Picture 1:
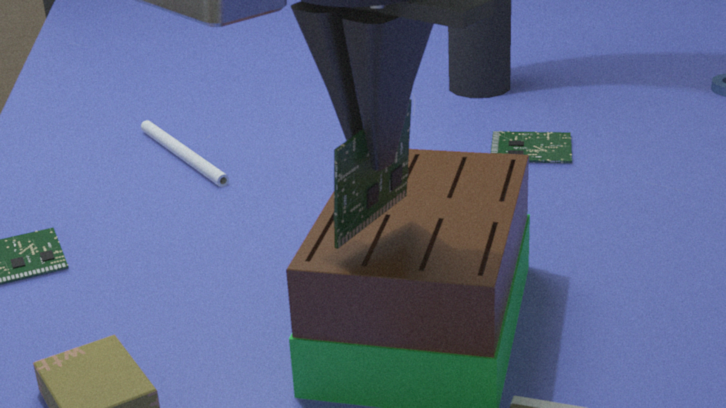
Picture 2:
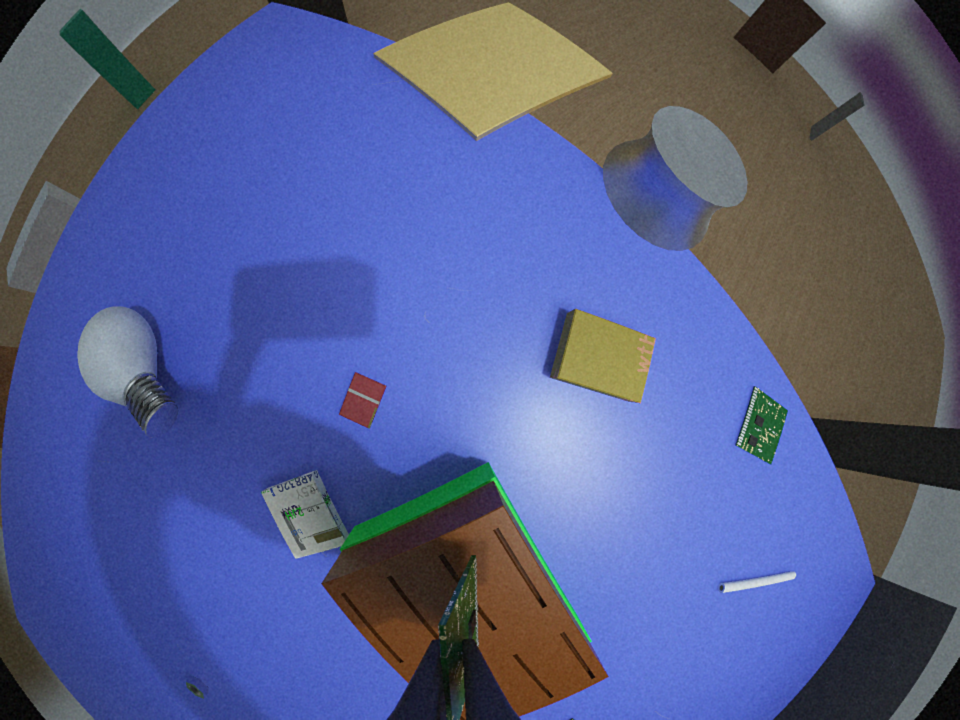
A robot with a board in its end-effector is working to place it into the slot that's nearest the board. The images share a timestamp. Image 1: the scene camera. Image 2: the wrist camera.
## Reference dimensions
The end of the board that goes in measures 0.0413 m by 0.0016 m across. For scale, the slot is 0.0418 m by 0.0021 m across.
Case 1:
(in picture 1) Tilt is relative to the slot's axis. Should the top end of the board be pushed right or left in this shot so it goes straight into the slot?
Left.

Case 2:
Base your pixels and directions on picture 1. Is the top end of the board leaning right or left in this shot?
Right.

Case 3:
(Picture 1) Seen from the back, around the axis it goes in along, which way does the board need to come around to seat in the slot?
Counterclockwise

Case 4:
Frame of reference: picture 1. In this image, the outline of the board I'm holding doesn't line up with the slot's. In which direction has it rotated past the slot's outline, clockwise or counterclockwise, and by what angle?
Clockwise, 27°.

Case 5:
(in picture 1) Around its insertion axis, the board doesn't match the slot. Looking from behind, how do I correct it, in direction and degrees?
Counter-clockwise by 27°

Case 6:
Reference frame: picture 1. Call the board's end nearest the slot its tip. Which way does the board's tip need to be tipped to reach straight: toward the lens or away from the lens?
Toward the lens, by 14°.

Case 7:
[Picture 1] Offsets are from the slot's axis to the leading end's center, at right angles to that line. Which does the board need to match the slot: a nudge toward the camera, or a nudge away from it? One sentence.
It needs a nudge toward the camera.

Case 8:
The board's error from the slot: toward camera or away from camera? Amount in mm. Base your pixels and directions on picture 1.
Away from camera, 0.8 mm.

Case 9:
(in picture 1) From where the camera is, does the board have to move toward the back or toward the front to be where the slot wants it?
front

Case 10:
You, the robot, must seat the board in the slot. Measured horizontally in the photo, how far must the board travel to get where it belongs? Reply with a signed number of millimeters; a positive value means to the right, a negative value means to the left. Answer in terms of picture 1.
+1.6 mm

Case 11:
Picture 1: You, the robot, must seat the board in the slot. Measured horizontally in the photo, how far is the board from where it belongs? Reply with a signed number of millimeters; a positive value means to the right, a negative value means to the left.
-1.6 mm
